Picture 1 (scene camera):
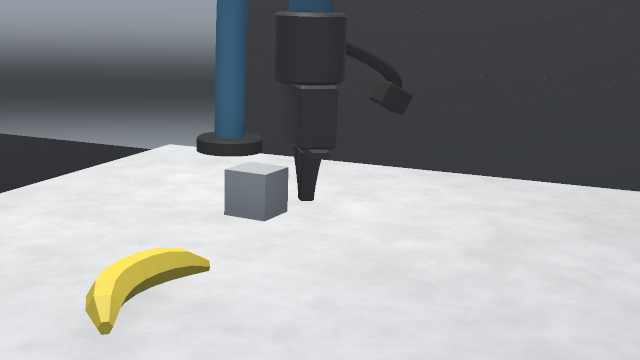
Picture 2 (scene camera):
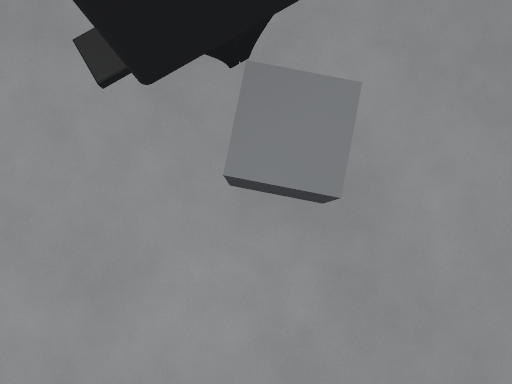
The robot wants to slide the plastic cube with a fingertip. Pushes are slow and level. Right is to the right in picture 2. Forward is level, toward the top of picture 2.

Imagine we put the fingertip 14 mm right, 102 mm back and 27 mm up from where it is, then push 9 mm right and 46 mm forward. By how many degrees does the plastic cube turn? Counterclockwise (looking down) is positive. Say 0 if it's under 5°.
0
